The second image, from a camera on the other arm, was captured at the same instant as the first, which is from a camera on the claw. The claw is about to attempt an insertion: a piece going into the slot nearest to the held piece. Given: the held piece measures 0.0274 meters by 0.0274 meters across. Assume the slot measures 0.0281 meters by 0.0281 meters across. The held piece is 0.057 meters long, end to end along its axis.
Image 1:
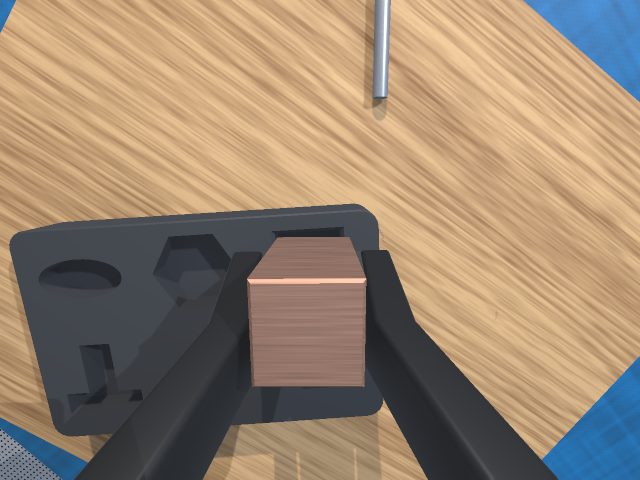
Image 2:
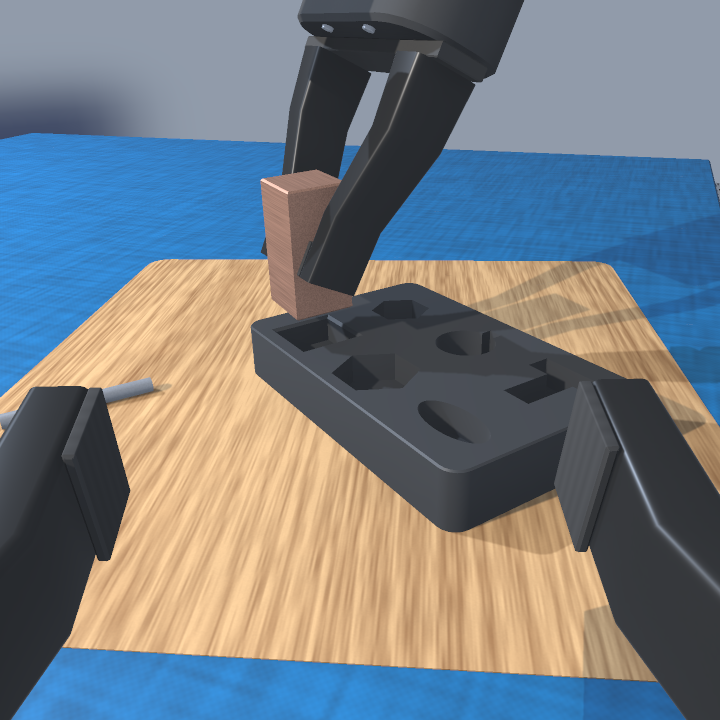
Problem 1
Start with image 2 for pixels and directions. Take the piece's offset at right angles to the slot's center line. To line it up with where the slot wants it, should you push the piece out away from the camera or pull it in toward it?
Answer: Pull in

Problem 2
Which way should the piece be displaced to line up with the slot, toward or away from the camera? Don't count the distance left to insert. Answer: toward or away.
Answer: toward

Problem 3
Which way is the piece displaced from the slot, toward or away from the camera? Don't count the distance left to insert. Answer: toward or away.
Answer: away

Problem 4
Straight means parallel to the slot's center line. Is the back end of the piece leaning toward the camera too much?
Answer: Yes

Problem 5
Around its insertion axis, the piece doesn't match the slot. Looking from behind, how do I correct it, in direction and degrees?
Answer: Counter-clockwise by 3°

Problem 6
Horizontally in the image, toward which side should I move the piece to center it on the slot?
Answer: The right.
